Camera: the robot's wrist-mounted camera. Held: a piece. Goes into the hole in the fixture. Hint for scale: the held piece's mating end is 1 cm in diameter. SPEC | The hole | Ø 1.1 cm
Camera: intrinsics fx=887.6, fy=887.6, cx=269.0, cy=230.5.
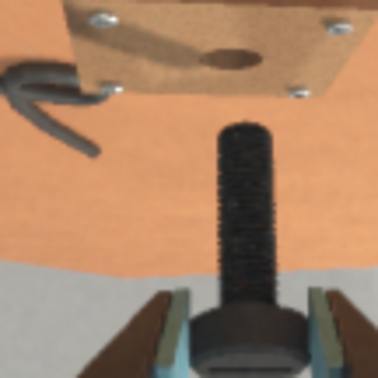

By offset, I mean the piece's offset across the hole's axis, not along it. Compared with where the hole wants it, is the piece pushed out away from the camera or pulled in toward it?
Pushed out
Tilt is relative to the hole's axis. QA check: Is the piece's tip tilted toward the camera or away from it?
The tip is tilted 17° away from the camera.
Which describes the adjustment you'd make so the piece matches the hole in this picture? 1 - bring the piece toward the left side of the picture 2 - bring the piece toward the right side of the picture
1
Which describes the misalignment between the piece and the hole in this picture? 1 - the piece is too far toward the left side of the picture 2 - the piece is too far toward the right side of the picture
2
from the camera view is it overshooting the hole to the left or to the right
to the right
